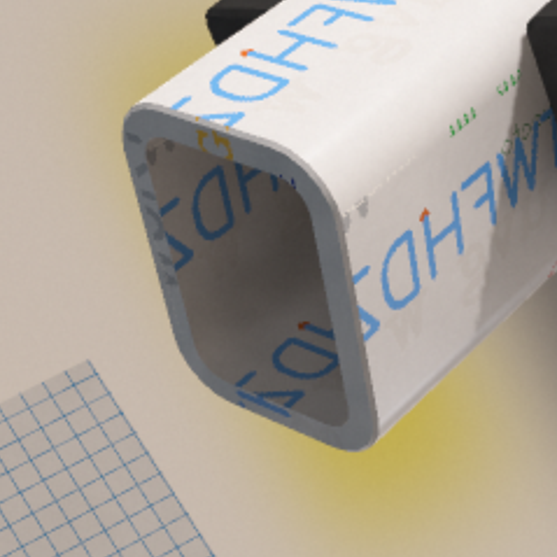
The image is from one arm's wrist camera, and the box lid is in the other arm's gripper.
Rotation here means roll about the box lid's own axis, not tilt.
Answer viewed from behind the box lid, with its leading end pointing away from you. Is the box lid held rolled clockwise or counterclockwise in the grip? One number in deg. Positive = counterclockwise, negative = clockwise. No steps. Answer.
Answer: +12
